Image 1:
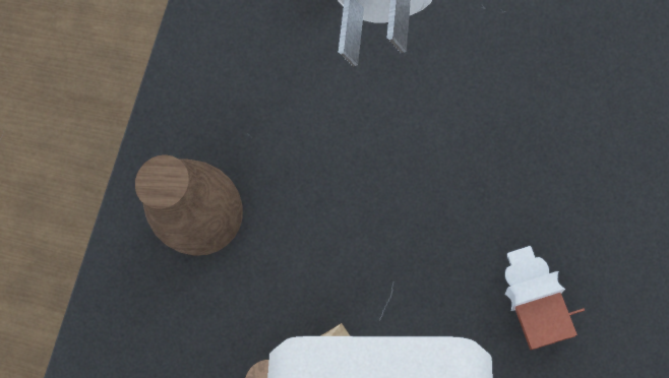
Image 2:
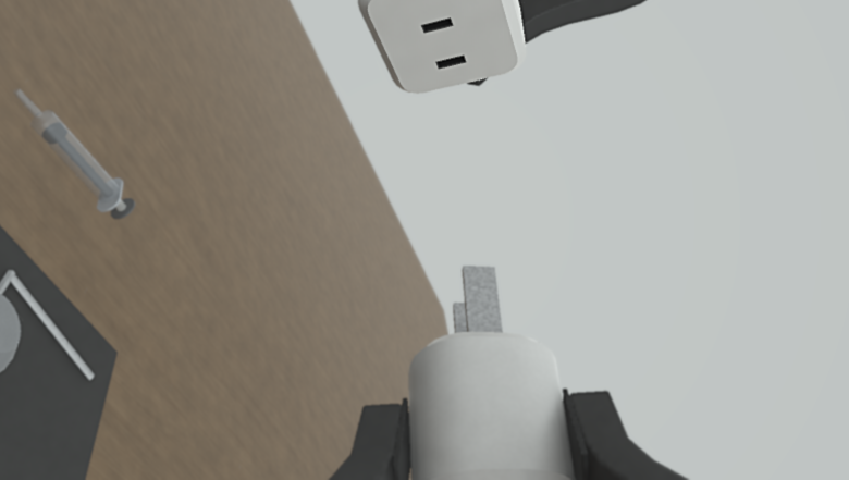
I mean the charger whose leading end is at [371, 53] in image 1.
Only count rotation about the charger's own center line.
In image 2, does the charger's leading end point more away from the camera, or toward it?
Away
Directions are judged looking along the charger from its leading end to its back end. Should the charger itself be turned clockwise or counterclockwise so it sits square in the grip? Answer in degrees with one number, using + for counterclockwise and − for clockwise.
-12
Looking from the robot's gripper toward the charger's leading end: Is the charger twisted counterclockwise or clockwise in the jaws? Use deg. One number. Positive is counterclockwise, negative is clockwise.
-12
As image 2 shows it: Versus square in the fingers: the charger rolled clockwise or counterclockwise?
Clockwise
